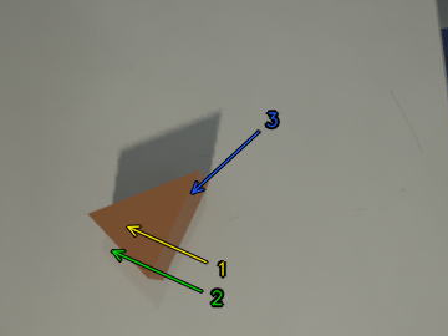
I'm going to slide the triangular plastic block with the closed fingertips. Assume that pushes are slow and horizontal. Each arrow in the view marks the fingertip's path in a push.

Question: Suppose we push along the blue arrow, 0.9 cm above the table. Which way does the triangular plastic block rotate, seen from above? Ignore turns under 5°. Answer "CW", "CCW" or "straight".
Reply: straight
